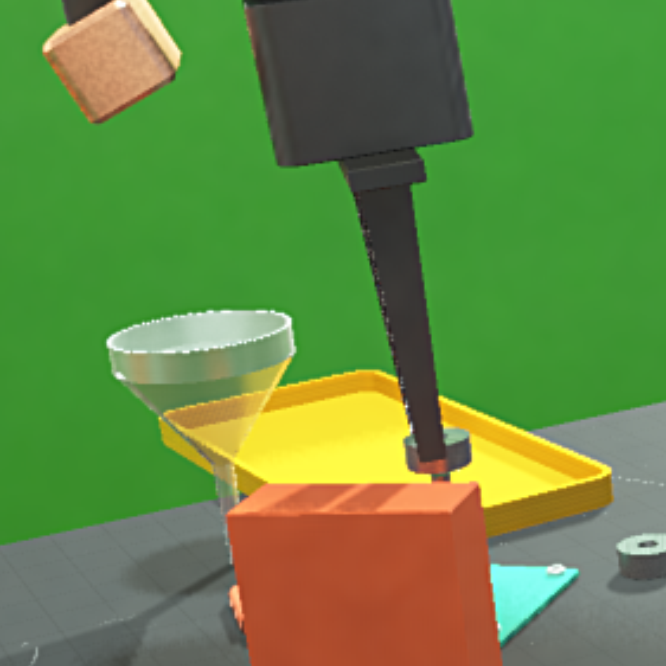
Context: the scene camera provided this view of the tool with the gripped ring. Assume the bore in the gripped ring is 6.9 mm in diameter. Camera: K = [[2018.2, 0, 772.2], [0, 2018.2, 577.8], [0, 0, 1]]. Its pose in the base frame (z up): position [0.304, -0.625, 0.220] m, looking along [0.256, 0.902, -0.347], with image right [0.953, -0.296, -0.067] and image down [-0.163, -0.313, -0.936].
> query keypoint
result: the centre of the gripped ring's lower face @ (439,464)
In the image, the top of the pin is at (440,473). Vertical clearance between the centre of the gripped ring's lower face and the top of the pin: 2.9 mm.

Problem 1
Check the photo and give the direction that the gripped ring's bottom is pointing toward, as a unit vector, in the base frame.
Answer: [0.00, 0.00, -1.00]

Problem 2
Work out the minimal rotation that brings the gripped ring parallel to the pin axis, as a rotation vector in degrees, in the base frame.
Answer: [0, 0, 0]

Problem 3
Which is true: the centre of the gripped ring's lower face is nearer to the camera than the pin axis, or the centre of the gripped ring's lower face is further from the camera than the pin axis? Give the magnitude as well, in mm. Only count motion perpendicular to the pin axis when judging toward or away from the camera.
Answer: Hard to tell from this view: somewhere between 8.0 mm nearer and 3.0 mm further. A closer look or another angle would help.

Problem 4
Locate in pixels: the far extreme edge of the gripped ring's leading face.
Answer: (438,455)

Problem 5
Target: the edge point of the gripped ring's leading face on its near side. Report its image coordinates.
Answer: (441,474)

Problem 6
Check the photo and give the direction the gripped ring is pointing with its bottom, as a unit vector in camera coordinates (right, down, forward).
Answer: [0.07, 0.94, 0.35]

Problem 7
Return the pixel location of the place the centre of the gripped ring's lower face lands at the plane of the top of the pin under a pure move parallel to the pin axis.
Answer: (441,474)
